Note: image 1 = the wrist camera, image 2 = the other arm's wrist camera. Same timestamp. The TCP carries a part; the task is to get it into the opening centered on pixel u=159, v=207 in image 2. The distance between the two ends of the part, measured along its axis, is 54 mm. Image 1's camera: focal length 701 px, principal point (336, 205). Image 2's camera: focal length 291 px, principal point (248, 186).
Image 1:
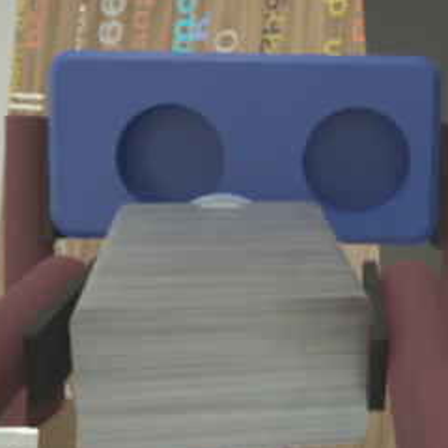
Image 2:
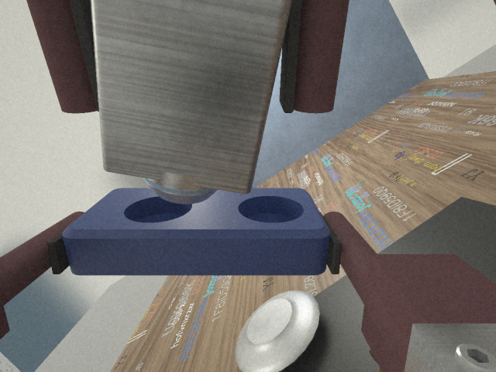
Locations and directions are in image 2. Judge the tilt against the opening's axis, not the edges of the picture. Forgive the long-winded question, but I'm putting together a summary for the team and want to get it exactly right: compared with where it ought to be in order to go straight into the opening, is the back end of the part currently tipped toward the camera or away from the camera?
Toward

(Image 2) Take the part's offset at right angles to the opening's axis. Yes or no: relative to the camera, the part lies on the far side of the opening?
No

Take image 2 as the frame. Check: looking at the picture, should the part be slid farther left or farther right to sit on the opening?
Farther left

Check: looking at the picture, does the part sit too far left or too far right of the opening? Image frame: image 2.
Too far right

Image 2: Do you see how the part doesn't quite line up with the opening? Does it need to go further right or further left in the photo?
It needs to go further left.

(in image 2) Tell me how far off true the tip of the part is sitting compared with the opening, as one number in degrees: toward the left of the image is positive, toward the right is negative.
7°

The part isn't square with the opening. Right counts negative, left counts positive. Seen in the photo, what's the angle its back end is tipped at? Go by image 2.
-7°
